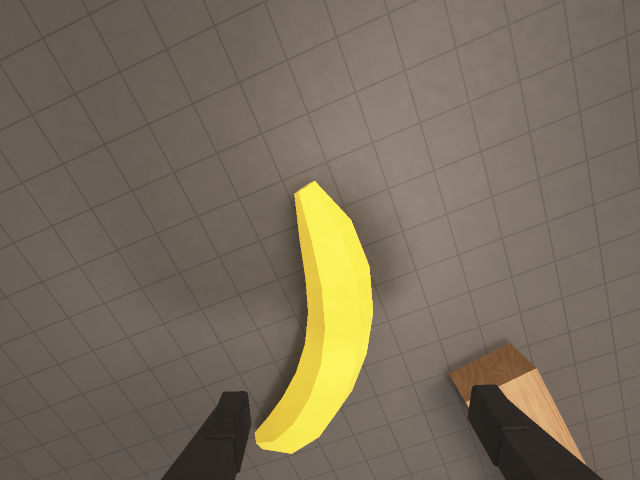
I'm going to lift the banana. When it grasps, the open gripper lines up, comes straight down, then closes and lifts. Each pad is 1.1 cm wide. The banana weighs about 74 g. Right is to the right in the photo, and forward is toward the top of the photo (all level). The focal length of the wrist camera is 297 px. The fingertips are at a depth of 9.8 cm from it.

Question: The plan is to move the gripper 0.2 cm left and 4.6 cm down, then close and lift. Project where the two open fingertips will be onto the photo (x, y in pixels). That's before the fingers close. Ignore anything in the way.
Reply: (266, 328) and (416, 324)

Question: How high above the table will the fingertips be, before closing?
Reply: 1.7 cm

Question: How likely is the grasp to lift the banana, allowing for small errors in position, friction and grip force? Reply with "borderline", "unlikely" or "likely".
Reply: borderline

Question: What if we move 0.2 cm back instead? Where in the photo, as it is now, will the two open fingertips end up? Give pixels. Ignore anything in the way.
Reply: (250, 413) and (467, 407)

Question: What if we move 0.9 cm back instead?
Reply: (251, 428) and (465, 423)

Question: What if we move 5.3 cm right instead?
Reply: (409, 406) and (626, 400)

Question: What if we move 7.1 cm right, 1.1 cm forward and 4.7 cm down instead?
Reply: (420, 306) and (572, 302)

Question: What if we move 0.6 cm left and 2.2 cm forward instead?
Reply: (224, 349) and (458, 343)

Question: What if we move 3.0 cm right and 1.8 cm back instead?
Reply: (340, 449) and (547, 444)
